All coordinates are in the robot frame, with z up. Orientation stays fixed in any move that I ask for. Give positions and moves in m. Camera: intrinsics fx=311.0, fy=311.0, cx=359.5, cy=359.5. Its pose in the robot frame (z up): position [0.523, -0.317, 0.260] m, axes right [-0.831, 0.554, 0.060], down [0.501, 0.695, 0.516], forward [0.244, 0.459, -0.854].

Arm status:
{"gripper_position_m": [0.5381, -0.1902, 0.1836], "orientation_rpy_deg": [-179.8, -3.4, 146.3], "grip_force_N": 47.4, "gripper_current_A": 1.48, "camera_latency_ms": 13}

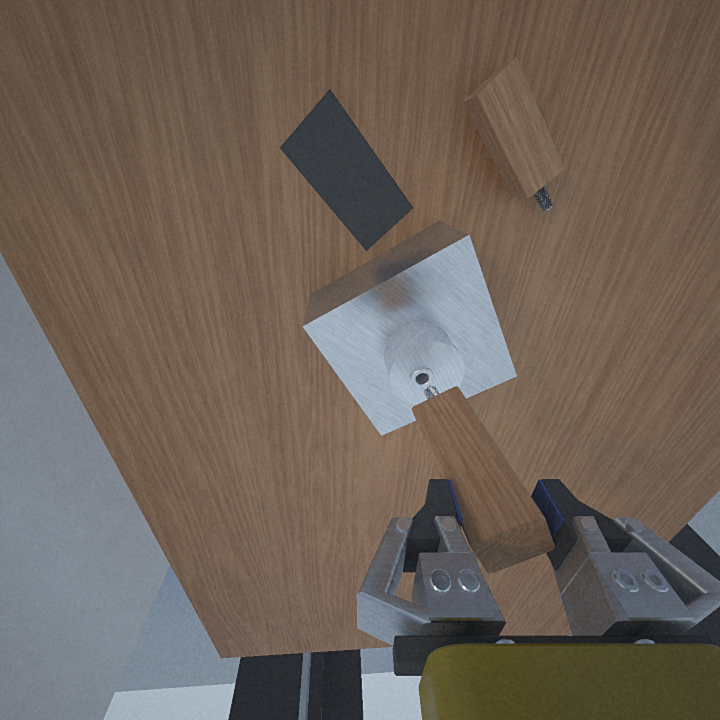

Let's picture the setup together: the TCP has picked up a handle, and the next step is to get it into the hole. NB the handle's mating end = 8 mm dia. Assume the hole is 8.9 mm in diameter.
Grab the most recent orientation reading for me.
[-179.8, -3.4, 146.3]
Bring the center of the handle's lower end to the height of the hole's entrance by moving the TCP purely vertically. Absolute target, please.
[0.5381, -0.1902, 0.1691]
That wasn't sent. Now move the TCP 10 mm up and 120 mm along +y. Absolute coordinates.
[0.5381, -0.0702, 0.1936]
